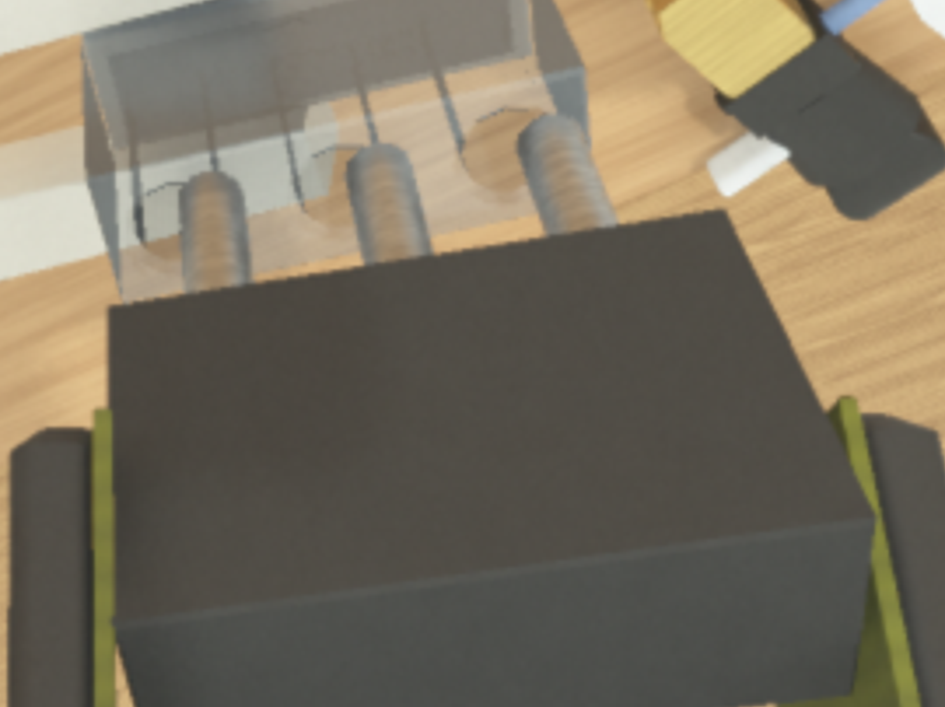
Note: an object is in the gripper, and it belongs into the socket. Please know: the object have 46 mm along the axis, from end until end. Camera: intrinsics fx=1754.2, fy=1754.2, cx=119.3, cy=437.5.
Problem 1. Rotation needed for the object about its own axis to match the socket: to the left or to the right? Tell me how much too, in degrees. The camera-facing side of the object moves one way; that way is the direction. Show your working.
Across its tip, its midline runs from (181,203) to (580,137)
Matched to the socket, that would run from (183,212) to (580,128)
So it's rolled about 3° to the right
Final answer: left, 3°

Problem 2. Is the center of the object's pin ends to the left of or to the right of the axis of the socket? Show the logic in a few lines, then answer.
Tip at (378,171), socket at (343,193)
Gap along the axis ≈ 0.4 mm
Pushed straight in, it lands at (377,167)
Its miss has a component of 38.9 px to the right
Scale that way ≈ 14.21 px/mm
Offset = 38.9 / 14.21 = 2.7 mm
Final answer: right

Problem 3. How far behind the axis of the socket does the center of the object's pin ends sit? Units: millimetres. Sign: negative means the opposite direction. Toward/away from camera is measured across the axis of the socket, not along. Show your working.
Tip at (378,171), socket at (343,193)
Gap along the axis ≈ 0.4 mm
Pushed straight in, it lands at (377,167)
Its miss has a component of 15.3 px toward the viewer
Scale that way ≈ 11.73 px/mm
Offset = 15.3 / 11.73 = 1.3 mm
Final answer: -1.3

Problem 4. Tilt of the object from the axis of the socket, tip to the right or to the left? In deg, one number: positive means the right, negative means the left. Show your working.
Tip at (378,171)
30 mm back along its center line: (442,450)
If it were straight, that would be at (452,449)
The difference has a component of 10.3 px to the left
At about 17.56 px/mm, that's 10.3 / 17.56 = 0.6 mm
Its rear end leans asin(0.6 / 30) = 1° that way, so its tip points to the right
Final answer: 1

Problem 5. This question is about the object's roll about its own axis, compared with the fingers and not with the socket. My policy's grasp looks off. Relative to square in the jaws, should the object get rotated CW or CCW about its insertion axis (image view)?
CW

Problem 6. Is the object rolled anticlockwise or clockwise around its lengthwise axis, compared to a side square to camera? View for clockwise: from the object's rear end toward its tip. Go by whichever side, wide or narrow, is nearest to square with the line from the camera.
clockwise

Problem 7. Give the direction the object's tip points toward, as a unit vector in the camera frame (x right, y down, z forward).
[-0.01, -0.65, 0.76]

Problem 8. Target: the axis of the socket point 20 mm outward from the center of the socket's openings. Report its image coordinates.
(384,366)
